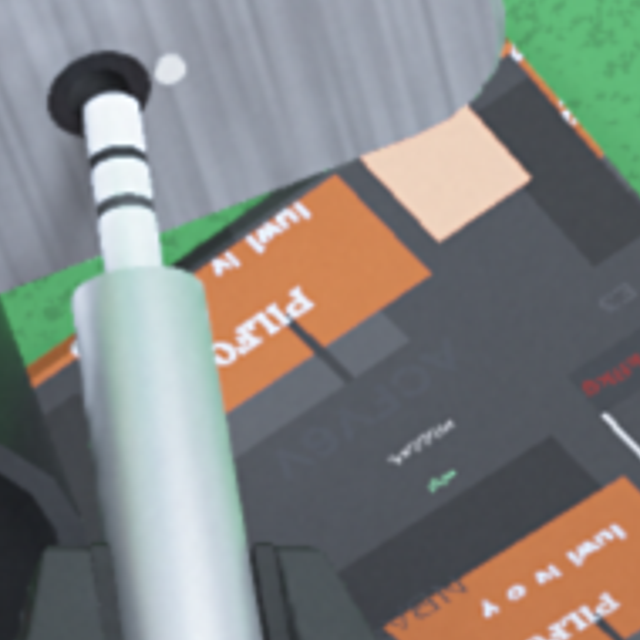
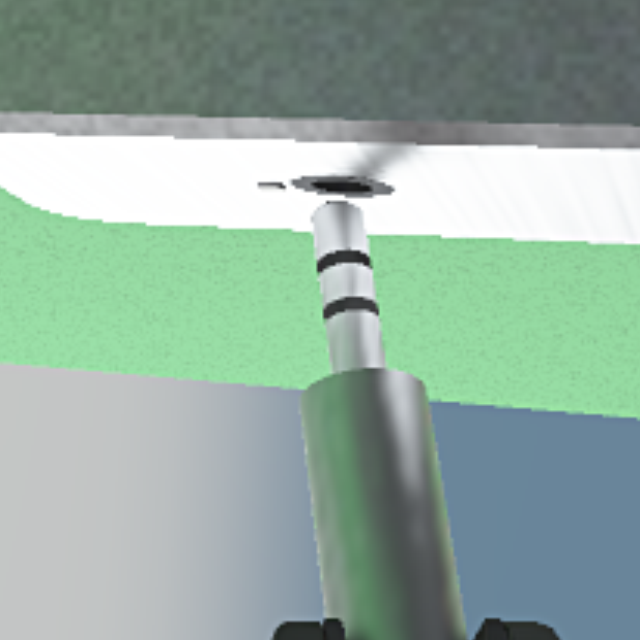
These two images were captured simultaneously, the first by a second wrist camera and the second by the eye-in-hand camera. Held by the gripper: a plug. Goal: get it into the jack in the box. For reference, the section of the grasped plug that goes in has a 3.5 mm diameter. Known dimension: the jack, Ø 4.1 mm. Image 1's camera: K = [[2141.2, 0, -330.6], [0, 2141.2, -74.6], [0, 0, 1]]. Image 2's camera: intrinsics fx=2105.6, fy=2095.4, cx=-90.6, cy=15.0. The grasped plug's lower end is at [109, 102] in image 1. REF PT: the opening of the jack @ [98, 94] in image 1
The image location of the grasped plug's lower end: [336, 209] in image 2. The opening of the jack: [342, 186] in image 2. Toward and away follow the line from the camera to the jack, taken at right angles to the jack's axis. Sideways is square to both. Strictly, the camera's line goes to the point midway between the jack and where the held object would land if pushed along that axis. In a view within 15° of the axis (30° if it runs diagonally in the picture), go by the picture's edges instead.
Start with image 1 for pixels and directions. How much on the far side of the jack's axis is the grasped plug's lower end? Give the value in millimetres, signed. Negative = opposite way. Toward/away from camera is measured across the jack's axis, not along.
-0.3
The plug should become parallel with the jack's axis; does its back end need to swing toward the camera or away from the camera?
Toward
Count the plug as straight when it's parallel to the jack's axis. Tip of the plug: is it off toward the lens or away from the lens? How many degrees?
Toward the lens, 17°
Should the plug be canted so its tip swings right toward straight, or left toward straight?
Left
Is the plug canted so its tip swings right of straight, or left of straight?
Right
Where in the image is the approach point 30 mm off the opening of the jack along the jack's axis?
[255, 417]
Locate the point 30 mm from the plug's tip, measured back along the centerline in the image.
[175, 551]
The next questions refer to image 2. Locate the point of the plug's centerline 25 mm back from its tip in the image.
[386, 563]
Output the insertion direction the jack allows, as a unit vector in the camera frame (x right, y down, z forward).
[0.11, -0.96, 0.26]
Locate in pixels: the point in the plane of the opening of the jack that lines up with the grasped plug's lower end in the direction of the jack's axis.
[337, 186]
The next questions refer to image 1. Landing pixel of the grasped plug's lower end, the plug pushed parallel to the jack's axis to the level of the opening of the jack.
[103, 89]
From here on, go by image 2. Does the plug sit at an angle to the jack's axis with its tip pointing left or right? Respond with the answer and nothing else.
Left
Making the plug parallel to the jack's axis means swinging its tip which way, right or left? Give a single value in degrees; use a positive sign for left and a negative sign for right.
-10
